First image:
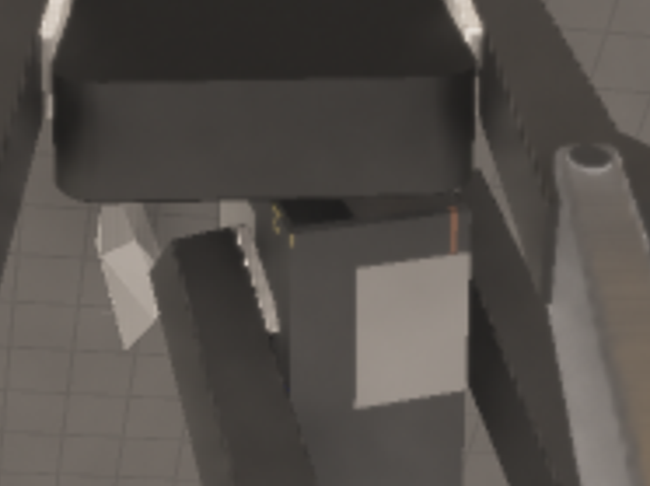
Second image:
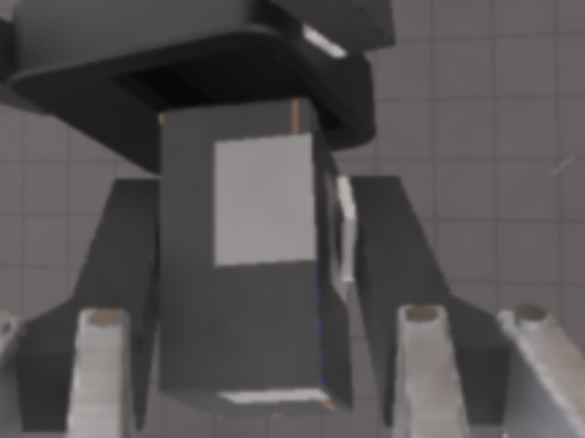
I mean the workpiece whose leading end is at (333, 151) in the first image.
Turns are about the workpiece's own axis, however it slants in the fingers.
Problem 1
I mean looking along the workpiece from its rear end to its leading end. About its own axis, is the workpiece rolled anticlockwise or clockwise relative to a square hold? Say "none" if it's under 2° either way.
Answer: Anticlockwise
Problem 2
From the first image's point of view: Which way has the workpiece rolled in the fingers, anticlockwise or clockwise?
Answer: Clockwise
